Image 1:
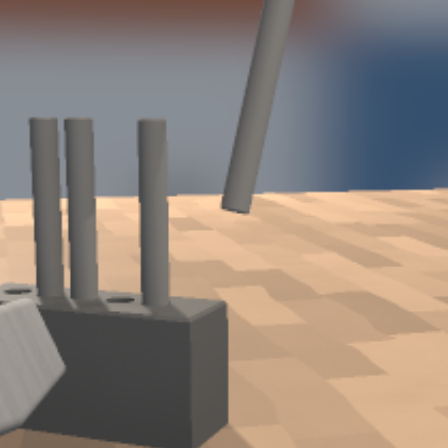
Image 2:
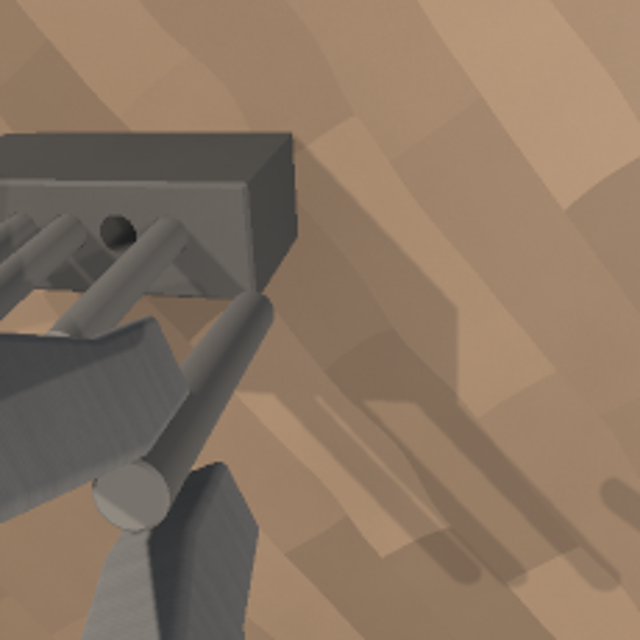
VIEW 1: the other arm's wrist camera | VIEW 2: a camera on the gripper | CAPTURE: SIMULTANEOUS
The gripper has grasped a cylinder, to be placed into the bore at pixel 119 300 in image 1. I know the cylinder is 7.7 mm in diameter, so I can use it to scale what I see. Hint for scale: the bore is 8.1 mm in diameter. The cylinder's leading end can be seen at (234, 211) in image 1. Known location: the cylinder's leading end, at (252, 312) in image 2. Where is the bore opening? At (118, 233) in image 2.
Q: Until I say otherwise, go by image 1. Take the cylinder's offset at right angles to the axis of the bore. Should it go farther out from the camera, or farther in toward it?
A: Farther out from the camera, 18 mm.

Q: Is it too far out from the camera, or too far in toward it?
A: Too far in toward the camera, 18 mm.

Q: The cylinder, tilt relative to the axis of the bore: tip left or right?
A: Left

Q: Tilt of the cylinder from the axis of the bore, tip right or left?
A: Left

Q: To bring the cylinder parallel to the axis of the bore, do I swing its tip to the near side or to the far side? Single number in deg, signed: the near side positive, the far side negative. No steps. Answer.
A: -8

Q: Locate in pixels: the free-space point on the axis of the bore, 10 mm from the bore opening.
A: (118, 265)

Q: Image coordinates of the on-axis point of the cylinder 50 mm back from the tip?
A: (274, 21)

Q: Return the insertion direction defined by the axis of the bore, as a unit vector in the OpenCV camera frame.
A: [-0.01, 0.98, 0.19]

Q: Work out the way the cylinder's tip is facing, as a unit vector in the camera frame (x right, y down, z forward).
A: [-0.21, 0.98, 0.02]

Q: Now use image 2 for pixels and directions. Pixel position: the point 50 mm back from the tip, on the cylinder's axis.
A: (190, 403)

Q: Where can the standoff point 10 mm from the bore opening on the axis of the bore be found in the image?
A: (98, 252)

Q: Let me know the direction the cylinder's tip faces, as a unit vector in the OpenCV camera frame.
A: [0.00, -0.18, 0.98]

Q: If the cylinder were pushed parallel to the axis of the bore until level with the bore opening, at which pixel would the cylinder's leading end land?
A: (290, 252)

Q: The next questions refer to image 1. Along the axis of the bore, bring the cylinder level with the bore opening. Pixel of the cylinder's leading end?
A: (234, 312)

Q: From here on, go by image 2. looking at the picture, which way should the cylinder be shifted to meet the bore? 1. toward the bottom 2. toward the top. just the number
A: 2

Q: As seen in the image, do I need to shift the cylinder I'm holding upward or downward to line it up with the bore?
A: upward
